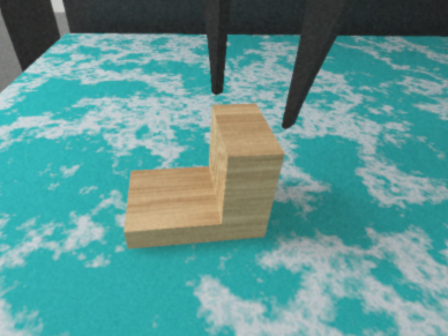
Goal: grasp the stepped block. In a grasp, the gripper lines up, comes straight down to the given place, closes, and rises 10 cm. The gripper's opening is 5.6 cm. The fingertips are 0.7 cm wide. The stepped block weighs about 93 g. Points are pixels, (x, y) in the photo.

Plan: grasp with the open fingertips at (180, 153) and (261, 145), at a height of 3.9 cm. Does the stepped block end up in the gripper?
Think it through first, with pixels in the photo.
Way in: clear.
The fingers overlap it by 2.7 cm from their tips.
Width at the pads: 2.8 cm
Once gripped, the pads press on it head-on.
Weight: about 93 g
Center of mass: (216, 181), 2.2 cm horizontally from the middle of where it's gripped
The pads can hold that.
Answer: Yes.
